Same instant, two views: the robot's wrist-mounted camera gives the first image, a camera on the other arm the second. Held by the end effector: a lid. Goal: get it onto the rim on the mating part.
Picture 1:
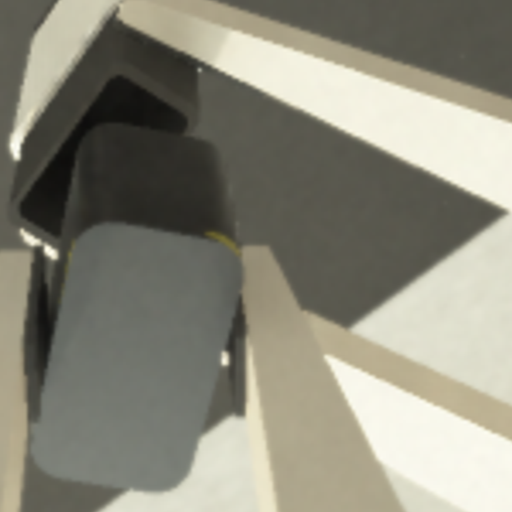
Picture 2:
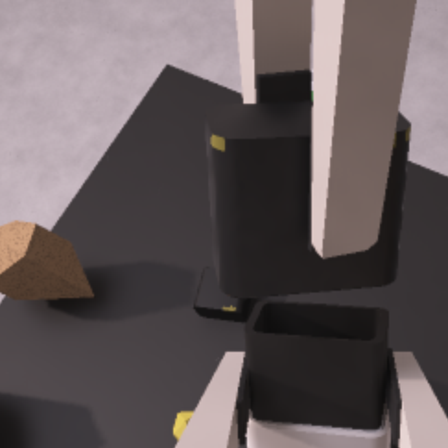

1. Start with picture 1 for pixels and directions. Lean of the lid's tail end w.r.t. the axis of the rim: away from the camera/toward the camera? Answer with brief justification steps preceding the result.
Leading end at [132, 248]
20 mm back along its center line: [133, 343]
If it were straight, that would be at [128, 349]
The difference has a component of 6.7 px toward the camera
At about 8.83 px/mm, that's 6.7 / 8.83 = 0.8 mm
Its tail end leans asin(0.8 / 20) = 2° that way, so its leading end points away from the camera
Answer: Toward

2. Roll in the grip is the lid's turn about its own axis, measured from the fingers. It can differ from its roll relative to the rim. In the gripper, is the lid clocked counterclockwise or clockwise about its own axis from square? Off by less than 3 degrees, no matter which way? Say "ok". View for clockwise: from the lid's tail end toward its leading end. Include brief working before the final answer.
Across its leading end, its midline runs from [60, 235] to [203, 261]
Square in the fingers, that would run from [59, 250] to [205, 247]
So it's rolled about 13° clockwise
Answer: Clockwise

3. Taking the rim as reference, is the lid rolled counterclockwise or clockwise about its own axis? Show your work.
Across its leading end, its midline runs from [60, 235] to [203, 261]
Matched to the rim, that would run from [71, 211] to [191, 284]
So it's rolled about 22° counterclockwise
Answer: Counterclockwise

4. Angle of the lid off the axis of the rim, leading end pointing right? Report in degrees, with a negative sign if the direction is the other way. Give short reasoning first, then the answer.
Leading end at [132, 248]
20 mm back along its center line: [133, 343]
If it were straight, that would be at [128, 349]
The difference has a component of 4.8 px right
At about 10.49 px/mm, that's 4.8 / 10.49 = 0.5 mm
Its tail end leans asin(0.5 / 20) = 1° that way, so its leading end points left
Answer: -1

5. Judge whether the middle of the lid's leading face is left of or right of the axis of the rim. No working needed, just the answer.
Right

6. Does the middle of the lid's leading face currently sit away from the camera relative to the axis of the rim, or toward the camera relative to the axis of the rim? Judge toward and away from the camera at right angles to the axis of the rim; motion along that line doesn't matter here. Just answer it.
Away

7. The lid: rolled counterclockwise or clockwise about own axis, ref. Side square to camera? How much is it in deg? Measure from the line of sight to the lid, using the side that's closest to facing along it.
Clockwise, 13 degrees
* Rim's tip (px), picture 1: [101, 167]
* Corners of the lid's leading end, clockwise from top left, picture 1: [85, 115], [233, 144], [174, 369], [37, 345]
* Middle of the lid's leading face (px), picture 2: [304, 269]
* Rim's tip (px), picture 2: [317, 320]
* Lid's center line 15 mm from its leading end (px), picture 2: [305, 178]
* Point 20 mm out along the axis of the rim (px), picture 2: [315, 212]
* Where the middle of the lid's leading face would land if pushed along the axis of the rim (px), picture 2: [306, 335]
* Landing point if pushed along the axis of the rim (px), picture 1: [133, 196]
